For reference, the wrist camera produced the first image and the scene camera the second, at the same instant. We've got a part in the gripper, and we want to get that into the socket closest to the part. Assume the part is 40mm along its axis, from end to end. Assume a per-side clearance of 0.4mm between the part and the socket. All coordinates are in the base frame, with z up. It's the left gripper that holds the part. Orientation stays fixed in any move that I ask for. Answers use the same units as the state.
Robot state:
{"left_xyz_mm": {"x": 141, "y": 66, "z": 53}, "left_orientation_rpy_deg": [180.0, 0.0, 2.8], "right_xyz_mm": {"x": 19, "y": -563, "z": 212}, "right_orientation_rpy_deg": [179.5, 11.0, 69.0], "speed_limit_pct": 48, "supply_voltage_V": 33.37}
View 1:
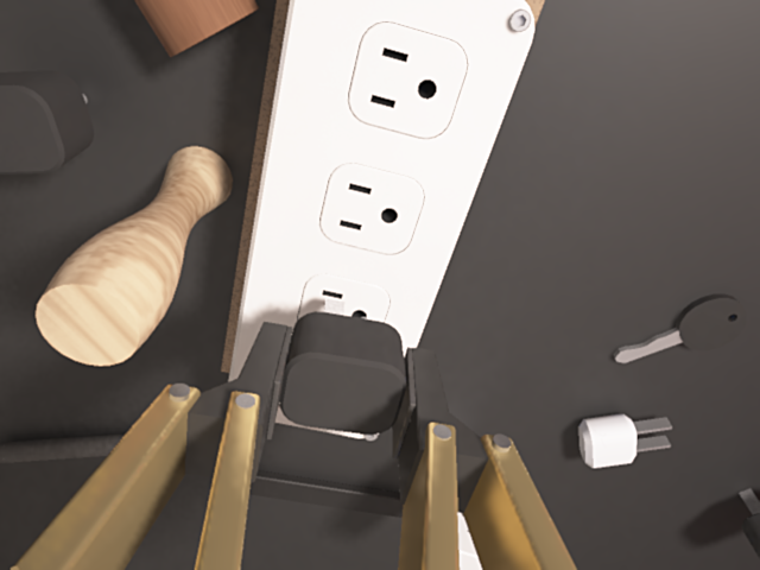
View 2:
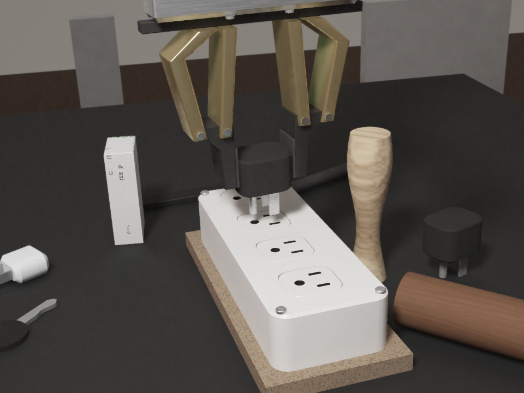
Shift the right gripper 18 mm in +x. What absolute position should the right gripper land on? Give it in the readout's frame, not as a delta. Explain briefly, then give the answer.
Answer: Now at {"x": 19, "y": -563, "z": 212}
Move by {"x": 18, "y": 0, "z": 0}
x: 19 + 18 = 37
y: -563 + 0 = -563
z: 212 + 0 = 212
Final answer: {"x": 37, "y": -563, "z": 212}
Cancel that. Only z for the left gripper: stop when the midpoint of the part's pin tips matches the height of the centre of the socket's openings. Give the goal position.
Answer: {"x": 141, "y": 66, "z": 46}
